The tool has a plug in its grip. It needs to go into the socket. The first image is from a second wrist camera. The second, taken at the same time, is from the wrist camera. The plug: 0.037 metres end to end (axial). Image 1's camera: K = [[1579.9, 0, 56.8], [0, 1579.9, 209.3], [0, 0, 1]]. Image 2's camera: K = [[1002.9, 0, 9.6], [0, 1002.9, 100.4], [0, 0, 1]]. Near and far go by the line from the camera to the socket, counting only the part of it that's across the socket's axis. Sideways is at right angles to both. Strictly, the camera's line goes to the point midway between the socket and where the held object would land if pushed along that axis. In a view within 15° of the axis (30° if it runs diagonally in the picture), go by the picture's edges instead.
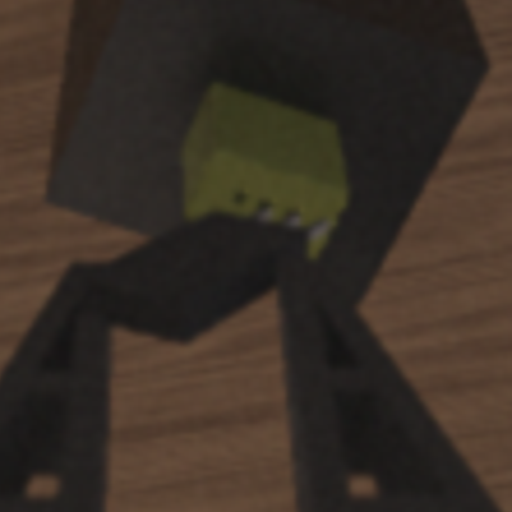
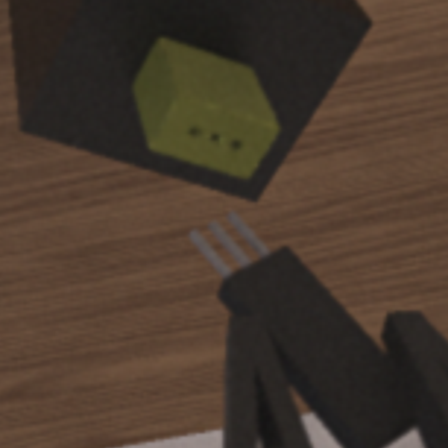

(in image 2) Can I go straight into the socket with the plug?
Not yet. Swing the plug's tail end 21 deg left and 25 deg towards the camera, pivoting on its tip. Roll it 22 deg clockwise, as seen from its tail end. Shift the plug 4.6 mm right and 4.6 mm towards the camera. Then slide it straight in.

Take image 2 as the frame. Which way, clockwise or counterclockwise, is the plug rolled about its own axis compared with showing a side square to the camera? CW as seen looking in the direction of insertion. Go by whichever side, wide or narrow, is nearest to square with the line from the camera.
Clockwise
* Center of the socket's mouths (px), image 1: (265, 206)
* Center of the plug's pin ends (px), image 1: (295, 218)
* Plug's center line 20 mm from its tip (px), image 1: (213, 264)
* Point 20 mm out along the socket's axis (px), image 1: (274, 299)
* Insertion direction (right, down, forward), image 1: [0.07, -0.51, 0.86]
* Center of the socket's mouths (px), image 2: (215, 139)
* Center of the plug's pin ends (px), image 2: (211, 223)
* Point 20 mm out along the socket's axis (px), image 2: (246, 223)
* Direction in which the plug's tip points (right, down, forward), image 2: [-0.51, -0.65, 0.57]
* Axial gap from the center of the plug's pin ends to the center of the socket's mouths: 12.7 mm
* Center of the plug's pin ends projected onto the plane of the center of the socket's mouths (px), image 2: (194, 171)
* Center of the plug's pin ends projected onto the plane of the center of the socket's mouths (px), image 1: (288, 163)

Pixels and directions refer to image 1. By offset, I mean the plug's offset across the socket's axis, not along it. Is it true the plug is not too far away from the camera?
Yes

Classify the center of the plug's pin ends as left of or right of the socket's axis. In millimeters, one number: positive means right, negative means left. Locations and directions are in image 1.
+3.2
